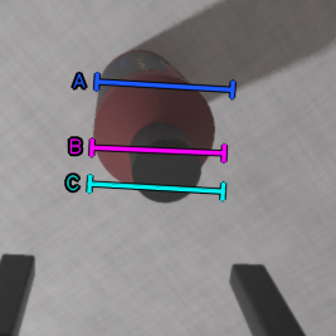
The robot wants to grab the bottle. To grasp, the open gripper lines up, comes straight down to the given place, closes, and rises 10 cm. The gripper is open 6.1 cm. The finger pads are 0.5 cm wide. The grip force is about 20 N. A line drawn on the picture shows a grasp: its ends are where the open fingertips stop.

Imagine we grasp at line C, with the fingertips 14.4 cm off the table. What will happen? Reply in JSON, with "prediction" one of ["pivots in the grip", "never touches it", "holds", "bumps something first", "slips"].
{"prediction": "slips"}
